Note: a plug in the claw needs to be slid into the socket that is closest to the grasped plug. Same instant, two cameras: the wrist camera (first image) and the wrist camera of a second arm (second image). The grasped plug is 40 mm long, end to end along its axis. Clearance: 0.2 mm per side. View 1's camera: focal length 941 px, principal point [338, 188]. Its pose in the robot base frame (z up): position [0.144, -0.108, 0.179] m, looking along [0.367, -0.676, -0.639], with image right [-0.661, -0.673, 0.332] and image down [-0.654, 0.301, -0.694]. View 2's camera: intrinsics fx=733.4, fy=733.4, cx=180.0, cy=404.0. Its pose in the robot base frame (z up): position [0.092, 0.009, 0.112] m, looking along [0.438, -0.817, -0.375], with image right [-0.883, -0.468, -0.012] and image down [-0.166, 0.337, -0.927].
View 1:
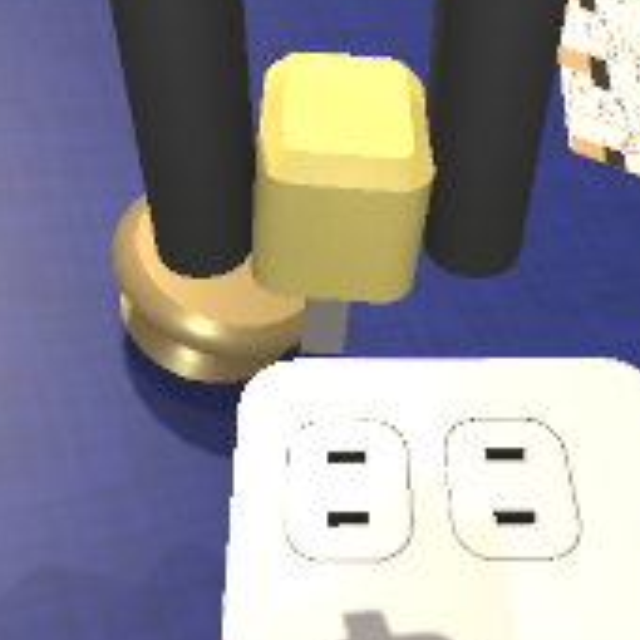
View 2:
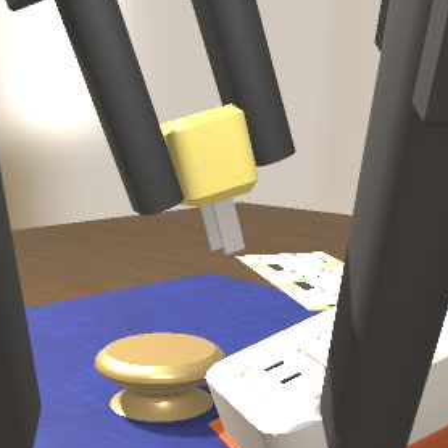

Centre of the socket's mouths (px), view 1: [347, 486]
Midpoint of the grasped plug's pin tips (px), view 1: [321, 320]
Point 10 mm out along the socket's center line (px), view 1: [348, 457]
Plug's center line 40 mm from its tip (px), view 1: [347, 102]
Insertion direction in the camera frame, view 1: [0.00, 0.73, 0.68]
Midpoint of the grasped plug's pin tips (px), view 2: [227, 250]
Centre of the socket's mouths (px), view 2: [282, 371]
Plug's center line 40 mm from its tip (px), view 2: [194, 115]
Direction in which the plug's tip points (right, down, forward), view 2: [0.27, 0.90, 0.35]
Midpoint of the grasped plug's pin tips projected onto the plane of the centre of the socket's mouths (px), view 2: [267, 375]
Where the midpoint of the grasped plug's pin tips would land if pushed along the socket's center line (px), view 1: [324, 474]
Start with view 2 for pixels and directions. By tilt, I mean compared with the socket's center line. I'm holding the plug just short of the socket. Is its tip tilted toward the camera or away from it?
Toward the camera.
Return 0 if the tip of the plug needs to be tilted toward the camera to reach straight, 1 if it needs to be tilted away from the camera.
1
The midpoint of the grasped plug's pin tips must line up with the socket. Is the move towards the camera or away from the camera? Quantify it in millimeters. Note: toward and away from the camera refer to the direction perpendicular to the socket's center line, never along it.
Towards, 1 mm
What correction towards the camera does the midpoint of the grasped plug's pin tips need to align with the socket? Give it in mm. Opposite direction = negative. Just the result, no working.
+1
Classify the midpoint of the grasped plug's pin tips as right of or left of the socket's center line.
Left
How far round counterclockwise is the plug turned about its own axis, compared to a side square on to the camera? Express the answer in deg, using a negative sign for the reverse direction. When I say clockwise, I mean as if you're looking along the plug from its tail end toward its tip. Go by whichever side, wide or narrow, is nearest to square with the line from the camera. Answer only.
+18
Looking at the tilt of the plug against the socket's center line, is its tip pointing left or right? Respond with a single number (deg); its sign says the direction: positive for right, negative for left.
-4
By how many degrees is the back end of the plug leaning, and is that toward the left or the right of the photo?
4°, toward the right.
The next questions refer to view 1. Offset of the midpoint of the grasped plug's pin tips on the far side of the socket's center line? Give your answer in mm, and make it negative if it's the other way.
+2
